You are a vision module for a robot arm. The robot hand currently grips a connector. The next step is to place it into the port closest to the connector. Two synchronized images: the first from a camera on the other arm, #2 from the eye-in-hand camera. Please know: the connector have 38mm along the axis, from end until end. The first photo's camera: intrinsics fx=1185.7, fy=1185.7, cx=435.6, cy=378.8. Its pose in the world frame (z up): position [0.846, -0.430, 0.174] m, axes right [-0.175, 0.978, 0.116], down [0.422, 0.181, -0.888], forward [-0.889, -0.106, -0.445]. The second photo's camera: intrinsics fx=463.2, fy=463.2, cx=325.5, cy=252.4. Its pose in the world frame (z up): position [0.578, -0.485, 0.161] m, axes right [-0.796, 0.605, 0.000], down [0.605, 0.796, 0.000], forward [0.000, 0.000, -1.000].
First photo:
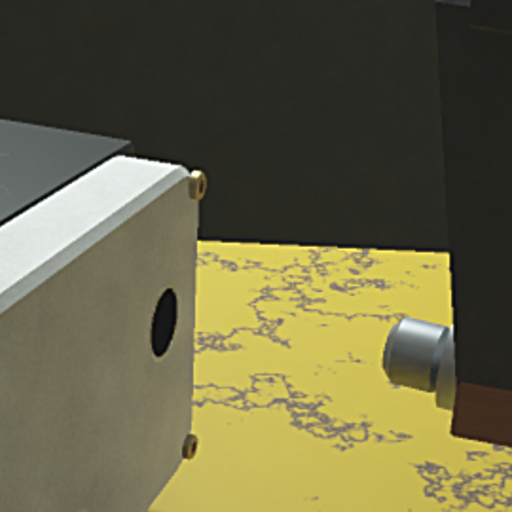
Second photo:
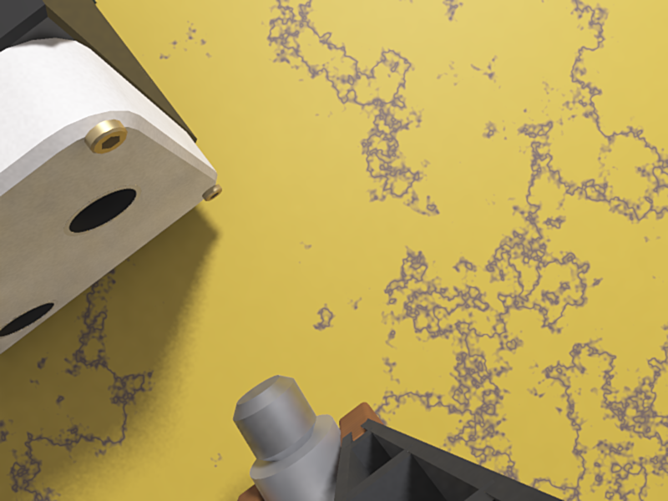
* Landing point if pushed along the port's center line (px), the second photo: (113, 198)
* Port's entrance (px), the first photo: (164, 322)
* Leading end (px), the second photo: (258, 389)
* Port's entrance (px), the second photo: (104, 210)
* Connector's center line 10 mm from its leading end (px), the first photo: (432, 358)

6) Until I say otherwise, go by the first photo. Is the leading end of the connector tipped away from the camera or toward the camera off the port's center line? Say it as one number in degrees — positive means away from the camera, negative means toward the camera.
5

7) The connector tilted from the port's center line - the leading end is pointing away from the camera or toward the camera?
Away
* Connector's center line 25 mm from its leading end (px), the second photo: (317, 487)
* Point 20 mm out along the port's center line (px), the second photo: (158, 282)

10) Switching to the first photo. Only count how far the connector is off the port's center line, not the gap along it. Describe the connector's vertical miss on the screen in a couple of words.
Too far up
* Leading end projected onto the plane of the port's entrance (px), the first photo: (170, 307)

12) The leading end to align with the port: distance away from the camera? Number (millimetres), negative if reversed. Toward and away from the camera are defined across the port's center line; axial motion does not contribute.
-3

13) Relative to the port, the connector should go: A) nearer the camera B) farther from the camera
A
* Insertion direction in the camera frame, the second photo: [-0.60, -0.80, 0.00]

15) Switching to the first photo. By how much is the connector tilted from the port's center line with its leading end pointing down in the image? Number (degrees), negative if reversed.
-3
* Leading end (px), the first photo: (390, 347)

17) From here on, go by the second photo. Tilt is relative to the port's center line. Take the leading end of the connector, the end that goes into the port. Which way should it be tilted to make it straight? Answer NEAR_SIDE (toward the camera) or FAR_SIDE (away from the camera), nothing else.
FAR_SIDE

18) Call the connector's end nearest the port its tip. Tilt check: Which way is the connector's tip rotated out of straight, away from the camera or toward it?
The tip is rotated 2° toward the camera.

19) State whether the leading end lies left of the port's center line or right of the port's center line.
Right
